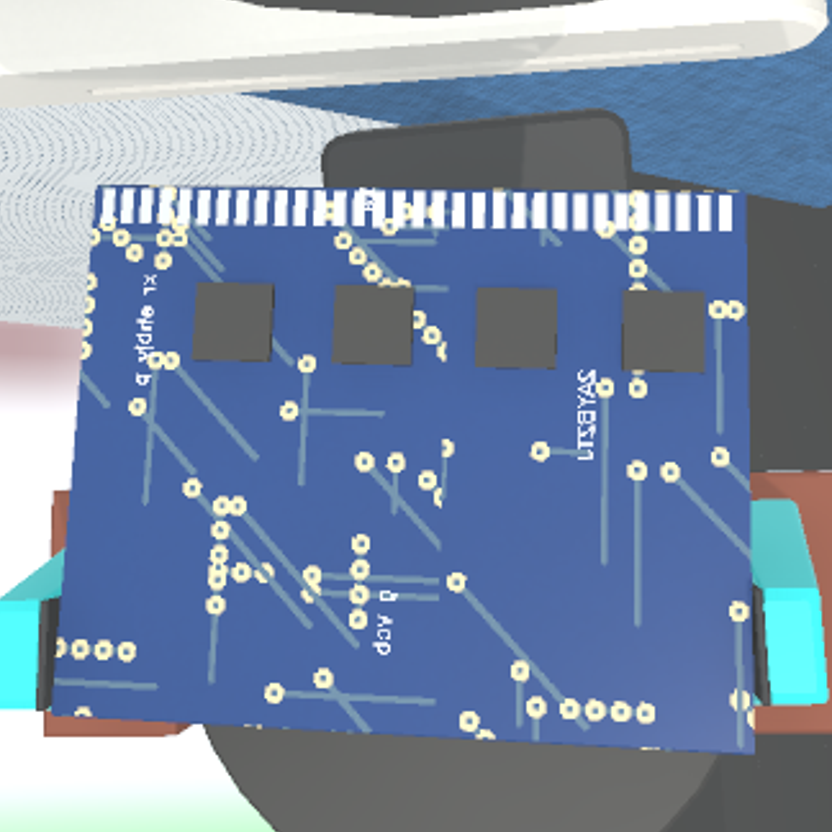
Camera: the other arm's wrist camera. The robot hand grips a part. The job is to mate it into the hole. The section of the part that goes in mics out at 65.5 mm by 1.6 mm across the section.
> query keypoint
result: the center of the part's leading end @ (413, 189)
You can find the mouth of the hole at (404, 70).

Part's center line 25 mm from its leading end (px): (403, 442)
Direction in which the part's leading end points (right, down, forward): [0.03, -0.98, 0.21]
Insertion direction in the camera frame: [-0.02, -0.97, 0.22]
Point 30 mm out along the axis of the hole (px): (410, 376)
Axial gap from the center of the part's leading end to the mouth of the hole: 11.1 mm
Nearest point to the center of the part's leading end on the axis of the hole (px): (406, 179)
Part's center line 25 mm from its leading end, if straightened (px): (418, 442)
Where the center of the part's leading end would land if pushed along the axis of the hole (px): (410, 83)
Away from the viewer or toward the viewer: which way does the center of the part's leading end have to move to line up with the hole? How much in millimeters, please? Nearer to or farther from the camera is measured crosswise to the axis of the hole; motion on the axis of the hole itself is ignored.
Toward, 4.6 mm
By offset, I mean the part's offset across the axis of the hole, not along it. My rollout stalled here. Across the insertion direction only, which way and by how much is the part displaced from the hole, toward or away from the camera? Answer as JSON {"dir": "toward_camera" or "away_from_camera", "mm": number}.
{"dir": "away_from_camera", "mm": 4.6}
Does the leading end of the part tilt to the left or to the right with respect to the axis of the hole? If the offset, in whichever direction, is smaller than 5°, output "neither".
neither
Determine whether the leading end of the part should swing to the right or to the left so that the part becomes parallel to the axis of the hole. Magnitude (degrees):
Left, 3.2°
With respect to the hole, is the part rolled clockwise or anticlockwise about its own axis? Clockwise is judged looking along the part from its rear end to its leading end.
Clockwise
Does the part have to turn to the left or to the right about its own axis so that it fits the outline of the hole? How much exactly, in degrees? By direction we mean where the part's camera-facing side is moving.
Left, 2.7°
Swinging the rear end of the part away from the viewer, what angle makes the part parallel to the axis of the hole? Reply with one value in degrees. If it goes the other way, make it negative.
-1.1
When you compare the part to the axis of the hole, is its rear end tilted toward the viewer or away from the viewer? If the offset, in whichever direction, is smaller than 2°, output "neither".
neither
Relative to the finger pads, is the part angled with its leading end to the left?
No
